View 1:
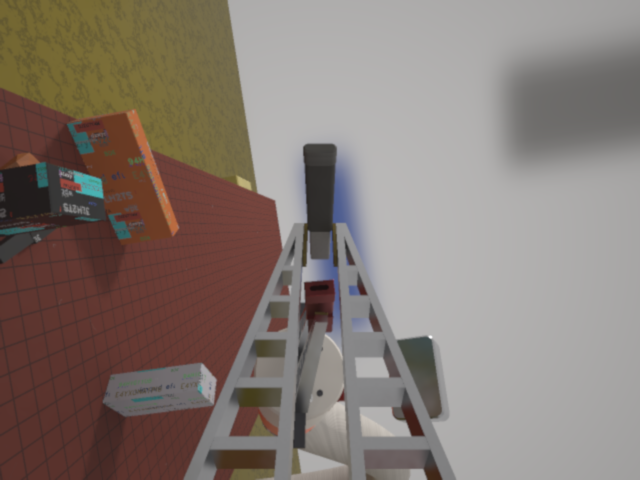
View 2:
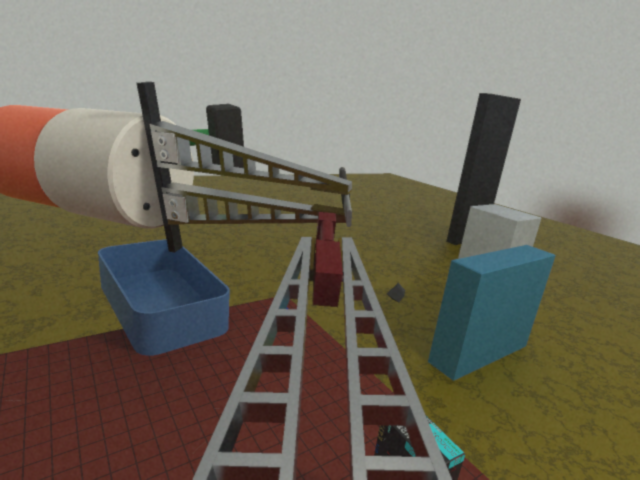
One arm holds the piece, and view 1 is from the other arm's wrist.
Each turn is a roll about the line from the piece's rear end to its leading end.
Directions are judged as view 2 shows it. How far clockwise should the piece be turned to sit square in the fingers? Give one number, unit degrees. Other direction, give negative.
-5

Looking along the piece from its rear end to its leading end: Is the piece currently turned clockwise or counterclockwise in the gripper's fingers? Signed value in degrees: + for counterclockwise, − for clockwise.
-5
